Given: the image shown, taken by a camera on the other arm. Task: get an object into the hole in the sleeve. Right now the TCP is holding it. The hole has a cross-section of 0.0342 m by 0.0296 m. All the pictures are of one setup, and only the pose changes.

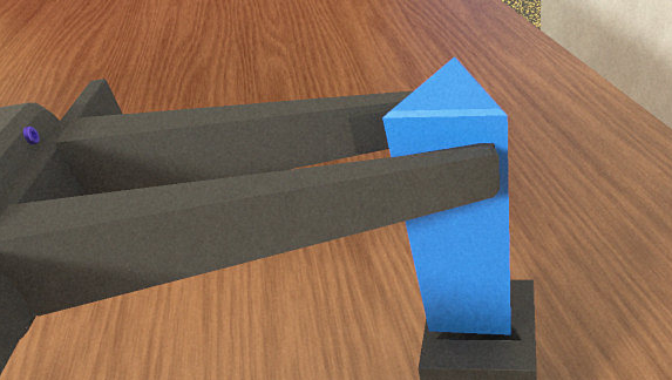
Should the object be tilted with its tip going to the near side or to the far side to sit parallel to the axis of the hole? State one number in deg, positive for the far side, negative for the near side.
-9
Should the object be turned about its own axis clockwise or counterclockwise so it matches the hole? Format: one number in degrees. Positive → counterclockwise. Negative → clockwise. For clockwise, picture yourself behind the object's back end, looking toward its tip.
2
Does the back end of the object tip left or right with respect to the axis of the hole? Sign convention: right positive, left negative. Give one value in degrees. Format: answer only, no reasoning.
-1
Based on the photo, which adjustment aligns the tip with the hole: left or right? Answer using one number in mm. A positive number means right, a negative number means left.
3.0
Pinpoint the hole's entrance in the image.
[479, 320]
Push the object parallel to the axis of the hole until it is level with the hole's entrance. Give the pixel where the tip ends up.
[471, 319]
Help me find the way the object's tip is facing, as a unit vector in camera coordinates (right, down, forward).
[0.12, 0.62, 0.78]

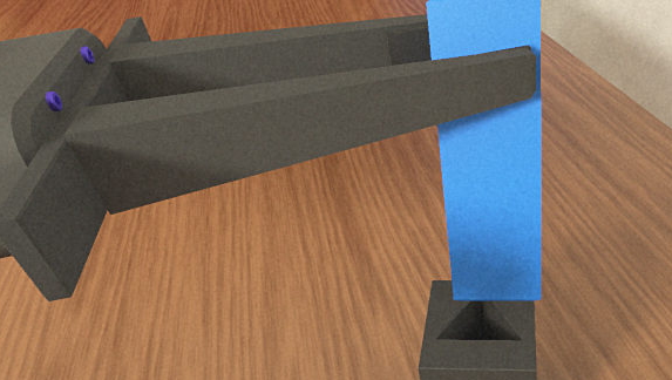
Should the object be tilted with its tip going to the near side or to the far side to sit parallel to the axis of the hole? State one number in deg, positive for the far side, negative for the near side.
12
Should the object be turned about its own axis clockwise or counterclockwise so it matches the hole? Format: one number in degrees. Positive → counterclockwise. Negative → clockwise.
1
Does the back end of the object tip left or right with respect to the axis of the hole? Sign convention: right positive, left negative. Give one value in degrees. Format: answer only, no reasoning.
0
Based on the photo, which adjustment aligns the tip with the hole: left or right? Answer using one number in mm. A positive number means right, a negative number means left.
-8.0
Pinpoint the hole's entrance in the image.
[479, 320]
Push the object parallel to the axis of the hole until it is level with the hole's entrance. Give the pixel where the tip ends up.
[499, 319]
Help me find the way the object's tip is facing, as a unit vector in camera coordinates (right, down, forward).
[0.10, 0.86, 0.50]

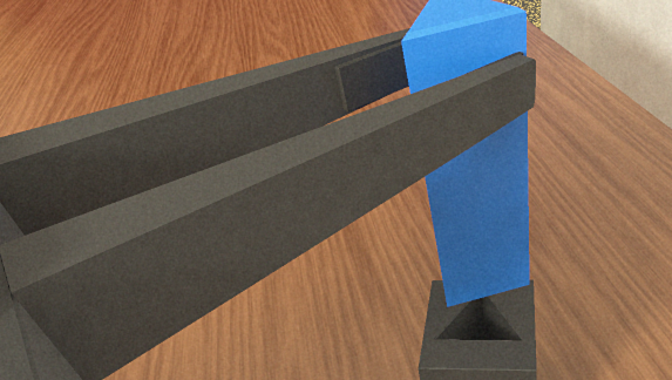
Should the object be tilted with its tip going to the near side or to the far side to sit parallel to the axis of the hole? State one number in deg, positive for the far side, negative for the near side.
-5
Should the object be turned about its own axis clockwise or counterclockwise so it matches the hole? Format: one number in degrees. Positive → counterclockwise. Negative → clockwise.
-19
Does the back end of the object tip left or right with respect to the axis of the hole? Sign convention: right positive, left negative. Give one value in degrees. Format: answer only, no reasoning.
-2
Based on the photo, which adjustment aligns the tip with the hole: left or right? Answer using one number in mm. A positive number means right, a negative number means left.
-1.8
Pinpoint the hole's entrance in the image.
[479, 320]
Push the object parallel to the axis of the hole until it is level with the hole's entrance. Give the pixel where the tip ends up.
[483, 314]
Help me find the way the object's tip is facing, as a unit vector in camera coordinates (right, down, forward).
[0.13, 0.68, 0.72]

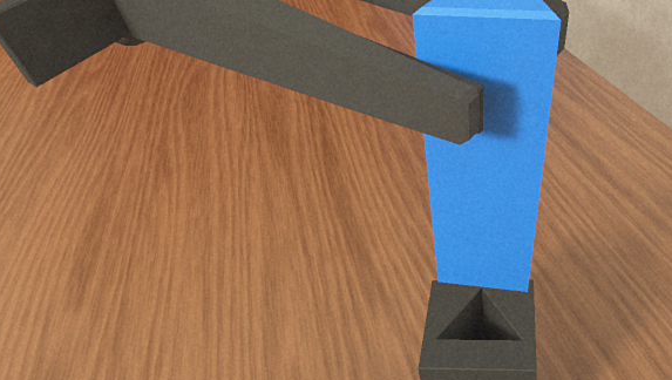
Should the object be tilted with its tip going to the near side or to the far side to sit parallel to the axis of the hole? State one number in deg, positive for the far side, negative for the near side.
-12
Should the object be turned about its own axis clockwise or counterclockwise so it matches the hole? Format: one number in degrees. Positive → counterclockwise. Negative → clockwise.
5
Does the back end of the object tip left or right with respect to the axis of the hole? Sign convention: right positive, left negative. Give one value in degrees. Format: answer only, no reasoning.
2
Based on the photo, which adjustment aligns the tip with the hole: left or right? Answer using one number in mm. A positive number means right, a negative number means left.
-3.6
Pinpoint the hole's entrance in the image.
[479, 320]
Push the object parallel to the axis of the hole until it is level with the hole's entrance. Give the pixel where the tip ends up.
[488, 322]
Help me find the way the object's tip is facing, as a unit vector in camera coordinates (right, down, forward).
[0.07, 0.58, 0.81]

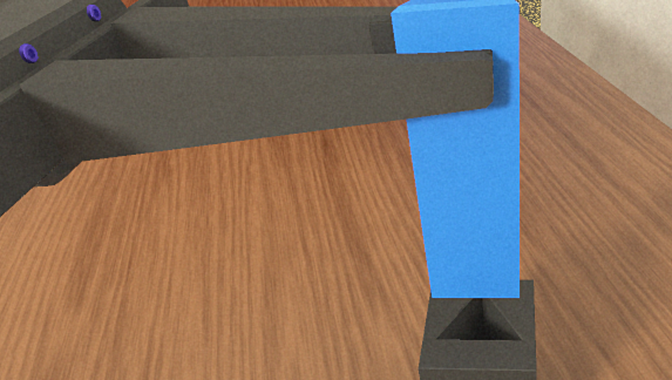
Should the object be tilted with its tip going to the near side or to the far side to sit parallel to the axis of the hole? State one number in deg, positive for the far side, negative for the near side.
0
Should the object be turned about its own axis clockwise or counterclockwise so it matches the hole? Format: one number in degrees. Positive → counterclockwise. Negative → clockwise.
0
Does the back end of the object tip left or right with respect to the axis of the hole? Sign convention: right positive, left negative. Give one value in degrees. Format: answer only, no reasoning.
0
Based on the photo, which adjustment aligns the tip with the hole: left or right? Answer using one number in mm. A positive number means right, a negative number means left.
0.0
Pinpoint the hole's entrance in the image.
[479, 320]
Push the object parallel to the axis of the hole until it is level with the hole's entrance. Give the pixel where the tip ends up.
[479, 320]
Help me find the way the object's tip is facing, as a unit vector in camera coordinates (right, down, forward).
[0.11, 0.74, 0.67]

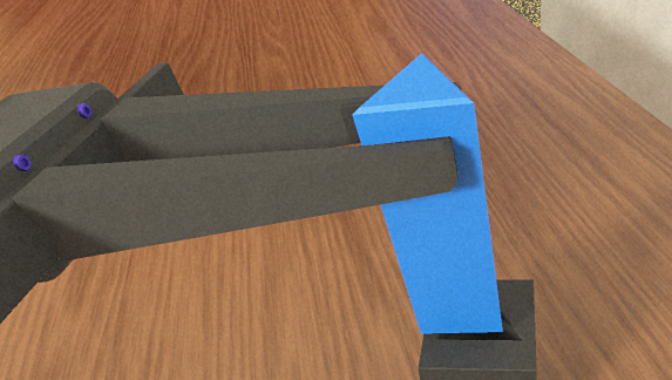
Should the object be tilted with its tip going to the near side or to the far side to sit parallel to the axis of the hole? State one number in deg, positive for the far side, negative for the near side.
-7
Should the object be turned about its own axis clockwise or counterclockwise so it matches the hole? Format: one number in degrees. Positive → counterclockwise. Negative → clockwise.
0
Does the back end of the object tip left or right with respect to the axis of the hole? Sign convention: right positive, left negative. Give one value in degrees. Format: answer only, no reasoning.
-4
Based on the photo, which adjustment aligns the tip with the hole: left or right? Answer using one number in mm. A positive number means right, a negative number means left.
6.5
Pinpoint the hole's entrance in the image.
[479, 320]
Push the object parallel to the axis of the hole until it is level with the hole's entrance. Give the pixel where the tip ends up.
[463, 321]
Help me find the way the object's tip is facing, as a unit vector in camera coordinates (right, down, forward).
[0.17, 0.64, 0.75]

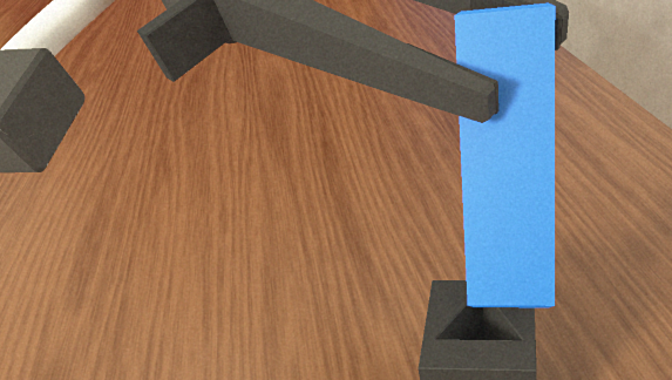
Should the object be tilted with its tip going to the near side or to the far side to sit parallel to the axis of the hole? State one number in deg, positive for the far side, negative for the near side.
25
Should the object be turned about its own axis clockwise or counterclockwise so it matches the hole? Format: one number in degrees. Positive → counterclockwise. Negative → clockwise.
3
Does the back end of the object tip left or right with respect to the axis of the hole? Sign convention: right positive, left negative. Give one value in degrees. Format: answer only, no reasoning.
1
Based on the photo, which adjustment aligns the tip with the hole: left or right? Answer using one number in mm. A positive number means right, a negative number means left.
-13.1
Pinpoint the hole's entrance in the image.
[479, 320]
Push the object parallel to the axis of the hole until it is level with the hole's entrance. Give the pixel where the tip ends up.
[512, 320]
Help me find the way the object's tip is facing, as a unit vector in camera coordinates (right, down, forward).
[0.06, 0.95, 0.29]

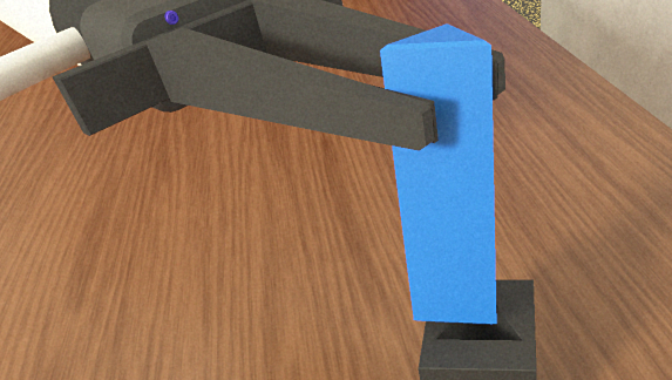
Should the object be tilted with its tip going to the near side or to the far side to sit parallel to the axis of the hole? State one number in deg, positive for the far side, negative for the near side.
7
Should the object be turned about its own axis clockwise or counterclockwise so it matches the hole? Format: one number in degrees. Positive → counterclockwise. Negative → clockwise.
2
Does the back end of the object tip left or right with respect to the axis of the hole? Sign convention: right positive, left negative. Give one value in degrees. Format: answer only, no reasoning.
2
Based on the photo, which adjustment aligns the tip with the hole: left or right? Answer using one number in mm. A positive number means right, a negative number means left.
8.3
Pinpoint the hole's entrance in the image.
[479, 320]
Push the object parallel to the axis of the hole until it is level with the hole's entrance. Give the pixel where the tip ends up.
[458, 320]
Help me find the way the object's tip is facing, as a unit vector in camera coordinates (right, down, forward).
[0.08, 0.81, 0.57]
